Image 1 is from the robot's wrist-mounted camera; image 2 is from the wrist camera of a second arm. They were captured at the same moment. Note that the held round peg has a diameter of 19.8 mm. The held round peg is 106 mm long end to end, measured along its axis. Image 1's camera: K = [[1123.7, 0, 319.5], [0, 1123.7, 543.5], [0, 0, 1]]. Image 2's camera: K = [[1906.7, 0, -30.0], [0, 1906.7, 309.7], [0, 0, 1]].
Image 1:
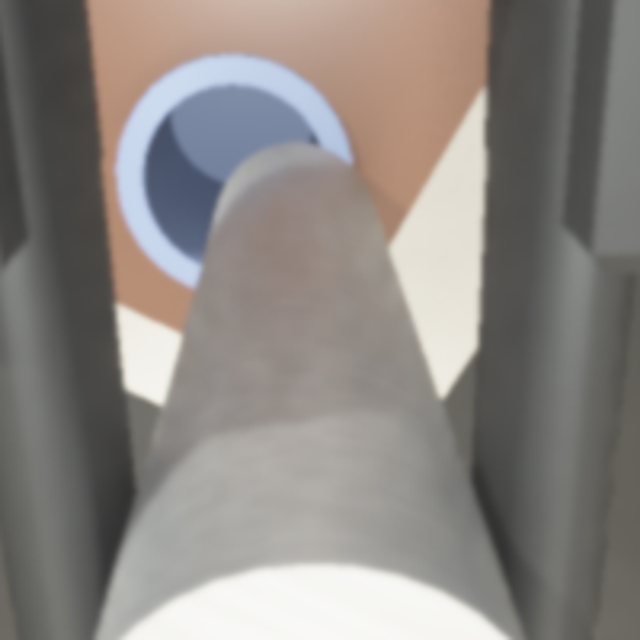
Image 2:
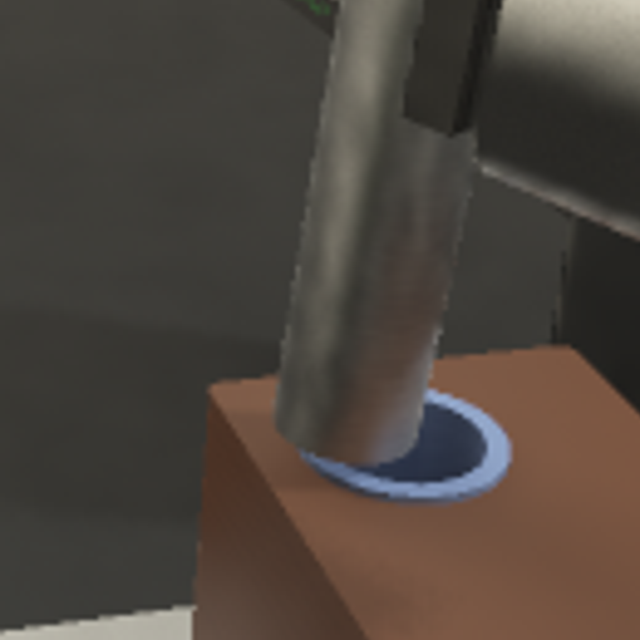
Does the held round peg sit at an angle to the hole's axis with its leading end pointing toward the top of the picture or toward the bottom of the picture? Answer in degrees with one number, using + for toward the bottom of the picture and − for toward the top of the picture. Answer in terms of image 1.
4
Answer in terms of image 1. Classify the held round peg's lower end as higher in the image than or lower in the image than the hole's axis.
lower
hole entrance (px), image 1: (235, 182)
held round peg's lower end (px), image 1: (296, 226)
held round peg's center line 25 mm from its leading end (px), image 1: (297, 277)
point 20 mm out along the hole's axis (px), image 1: (231, 227)
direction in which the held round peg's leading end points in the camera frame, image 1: [-0.03, -0.46, 0.89]
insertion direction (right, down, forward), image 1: [-0.04, -0.52, 0.85]
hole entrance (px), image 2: (402, 437)
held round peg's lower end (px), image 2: (344, 423)
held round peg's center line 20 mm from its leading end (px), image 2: (368, 297)
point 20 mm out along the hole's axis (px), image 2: (419, 311)
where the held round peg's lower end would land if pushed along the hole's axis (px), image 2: (342, 443)
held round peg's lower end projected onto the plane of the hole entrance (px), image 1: (295, 219)
